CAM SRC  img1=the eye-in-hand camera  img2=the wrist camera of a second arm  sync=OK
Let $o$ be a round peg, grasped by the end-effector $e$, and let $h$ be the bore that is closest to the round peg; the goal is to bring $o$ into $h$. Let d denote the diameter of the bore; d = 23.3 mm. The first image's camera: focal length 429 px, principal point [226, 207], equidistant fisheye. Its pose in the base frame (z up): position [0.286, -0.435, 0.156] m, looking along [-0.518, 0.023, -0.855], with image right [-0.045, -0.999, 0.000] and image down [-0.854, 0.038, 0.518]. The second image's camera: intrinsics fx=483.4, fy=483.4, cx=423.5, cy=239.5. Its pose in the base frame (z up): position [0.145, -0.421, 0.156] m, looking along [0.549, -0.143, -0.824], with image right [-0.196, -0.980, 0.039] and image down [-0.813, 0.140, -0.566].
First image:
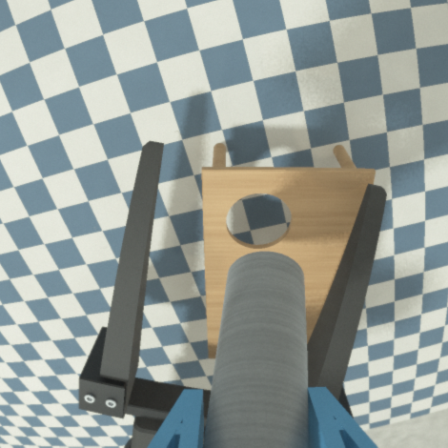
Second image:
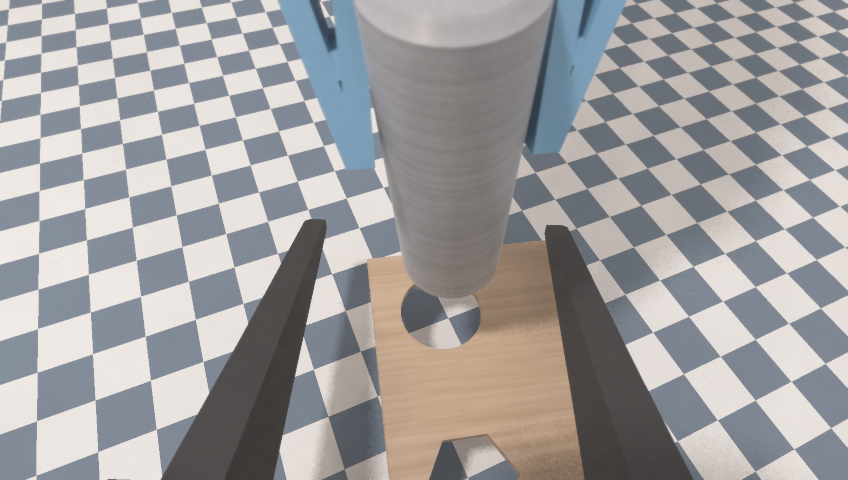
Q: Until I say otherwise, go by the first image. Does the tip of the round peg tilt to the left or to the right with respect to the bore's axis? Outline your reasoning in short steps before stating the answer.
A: Tip at [265, 274]
50 mm back along its center line: [256, 431]
If it were straight, that would be at [281, 422]
The difference has a component of 25.5 px to the left
At about 4.61 px/mm, that's 25.5 / 4.61 = 5.5 mm
Its rear end leans asin(5.5 / 50) = 6° that way, so its tip points to the right
Answer: right
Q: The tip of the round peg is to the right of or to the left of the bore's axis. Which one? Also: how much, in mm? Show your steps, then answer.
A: Tip at [265, 274], bore at [259, 222]
Gap along the axis ≈ 28.6 mm
Pushed straight in, it lands at [259, 222]
Its miss has a component of 0.7 px to the right
Scale that way ≈ 2.85 px/mm
Offset = 0.7 / 2.85 = 0.2 mm
Answer: right, 0.2 mm
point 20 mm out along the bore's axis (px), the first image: [263, 257]
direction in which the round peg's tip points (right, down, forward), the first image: [0.10, -0.59, 0.80]
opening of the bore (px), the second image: [441, 310]
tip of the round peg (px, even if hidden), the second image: [450, 256]
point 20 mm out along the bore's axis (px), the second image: [446, 275]
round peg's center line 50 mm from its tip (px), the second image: [451, 105]
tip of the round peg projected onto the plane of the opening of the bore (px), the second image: [442, 310]
